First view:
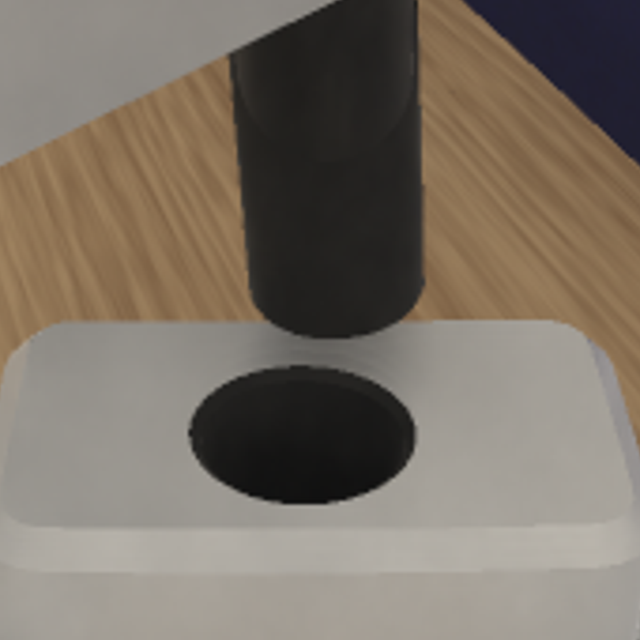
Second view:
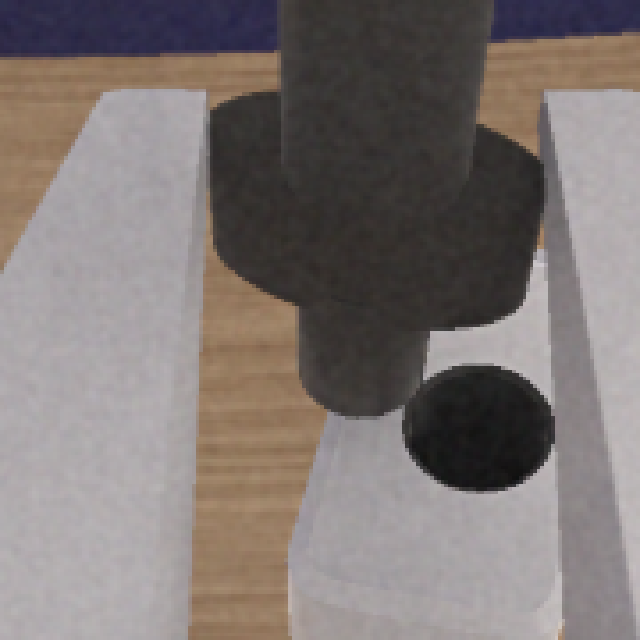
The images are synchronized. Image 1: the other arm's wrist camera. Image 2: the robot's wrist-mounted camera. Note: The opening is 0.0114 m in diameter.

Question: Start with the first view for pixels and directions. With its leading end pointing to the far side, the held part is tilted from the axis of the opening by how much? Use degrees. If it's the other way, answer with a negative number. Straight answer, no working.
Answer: 2
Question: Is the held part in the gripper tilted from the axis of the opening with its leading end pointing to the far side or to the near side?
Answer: Far side
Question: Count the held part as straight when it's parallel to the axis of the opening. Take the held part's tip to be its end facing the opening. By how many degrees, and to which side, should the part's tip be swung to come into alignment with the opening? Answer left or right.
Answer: 4 degrees, left
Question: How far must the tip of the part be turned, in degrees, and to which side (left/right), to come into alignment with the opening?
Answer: 4 degrees, left
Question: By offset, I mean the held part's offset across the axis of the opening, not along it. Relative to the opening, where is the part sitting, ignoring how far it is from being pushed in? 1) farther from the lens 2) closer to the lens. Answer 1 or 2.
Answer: 1
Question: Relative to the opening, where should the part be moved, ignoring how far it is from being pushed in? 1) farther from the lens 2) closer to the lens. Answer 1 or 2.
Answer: 2
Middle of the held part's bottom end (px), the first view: (337, 290)
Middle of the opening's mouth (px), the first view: (302, 431)
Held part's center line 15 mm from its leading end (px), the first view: (324, 66)
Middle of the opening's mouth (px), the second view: (479, 426)
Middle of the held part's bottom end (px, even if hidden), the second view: (360, 365)
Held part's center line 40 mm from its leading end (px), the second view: (382, 63)
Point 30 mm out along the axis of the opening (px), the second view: (514, 206)
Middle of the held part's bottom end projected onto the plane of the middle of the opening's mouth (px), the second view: (360, 381)
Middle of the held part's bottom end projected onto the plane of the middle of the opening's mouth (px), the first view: (336, 325)
